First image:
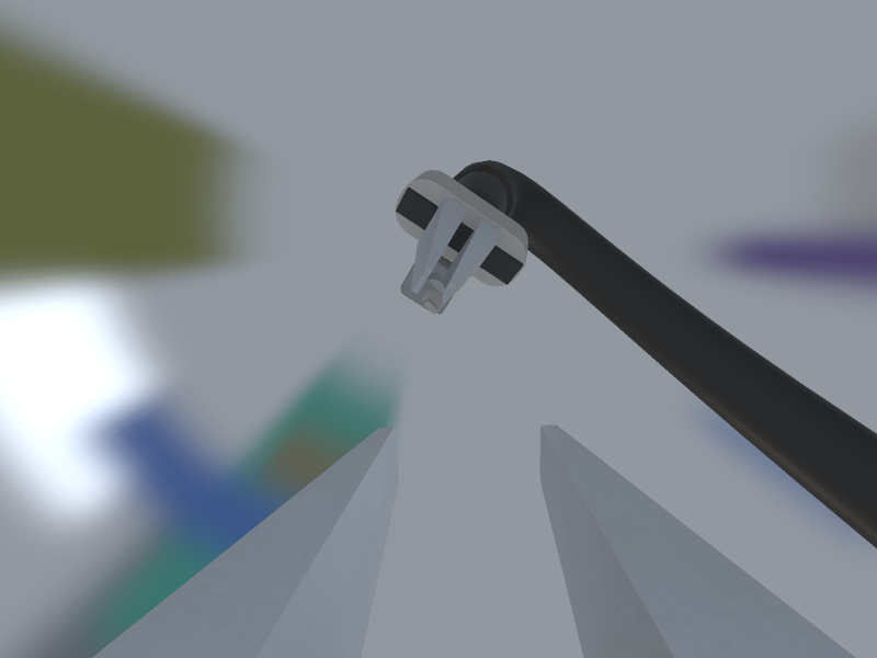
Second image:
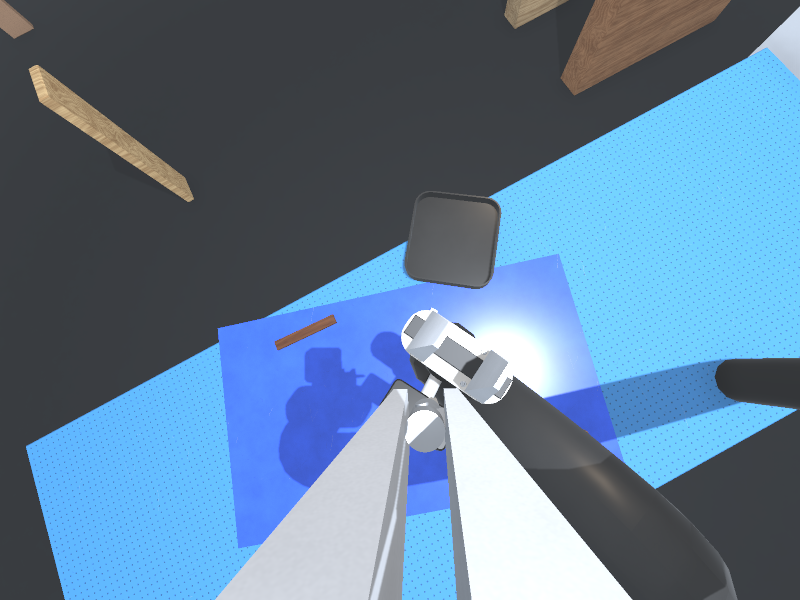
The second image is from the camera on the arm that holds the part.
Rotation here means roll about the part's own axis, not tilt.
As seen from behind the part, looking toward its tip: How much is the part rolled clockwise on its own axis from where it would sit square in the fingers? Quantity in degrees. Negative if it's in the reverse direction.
-10.3
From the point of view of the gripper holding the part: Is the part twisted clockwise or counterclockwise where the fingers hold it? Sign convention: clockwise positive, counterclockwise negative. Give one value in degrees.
-10.3
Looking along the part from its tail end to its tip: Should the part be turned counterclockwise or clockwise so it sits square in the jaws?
clockwise
